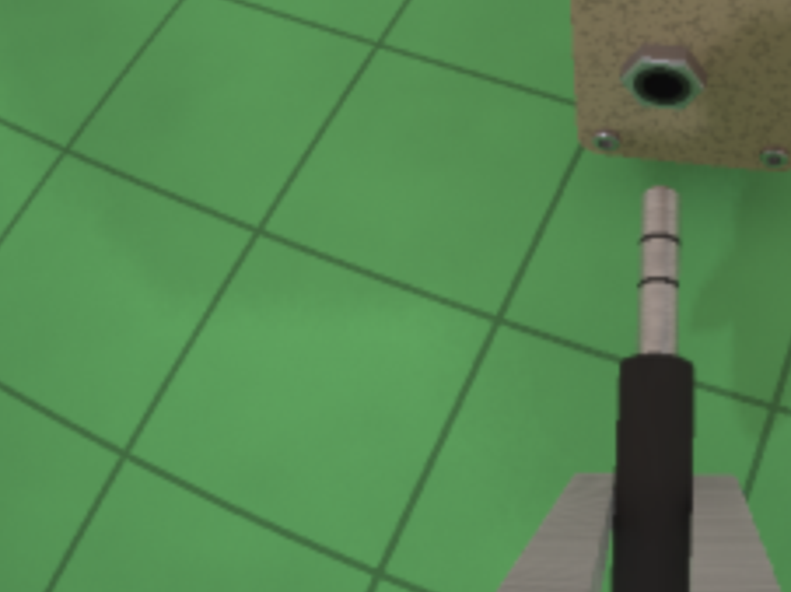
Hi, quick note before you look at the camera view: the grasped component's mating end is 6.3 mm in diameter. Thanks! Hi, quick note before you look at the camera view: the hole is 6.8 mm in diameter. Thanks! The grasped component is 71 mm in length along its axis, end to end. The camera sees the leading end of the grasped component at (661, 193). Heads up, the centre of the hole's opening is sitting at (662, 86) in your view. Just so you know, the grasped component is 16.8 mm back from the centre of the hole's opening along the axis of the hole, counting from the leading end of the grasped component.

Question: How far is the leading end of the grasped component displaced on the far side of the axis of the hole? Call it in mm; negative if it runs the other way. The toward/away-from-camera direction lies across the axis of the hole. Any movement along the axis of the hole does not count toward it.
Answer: 6
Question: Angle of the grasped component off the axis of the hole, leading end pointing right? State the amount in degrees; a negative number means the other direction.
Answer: -5
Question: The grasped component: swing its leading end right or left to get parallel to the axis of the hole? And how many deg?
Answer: right, 5 degrees
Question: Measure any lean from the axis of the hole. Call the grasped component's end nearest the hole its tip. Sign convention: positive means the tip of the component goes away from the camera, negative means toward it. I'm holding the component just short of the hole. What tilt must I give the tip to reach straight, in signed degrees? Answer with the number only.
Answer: 3
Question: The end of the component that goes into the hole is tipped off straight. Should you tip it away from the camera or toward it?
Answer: away
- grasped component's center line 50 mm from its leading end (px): (653, 497)
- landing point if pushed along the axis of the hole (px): (671, 111)
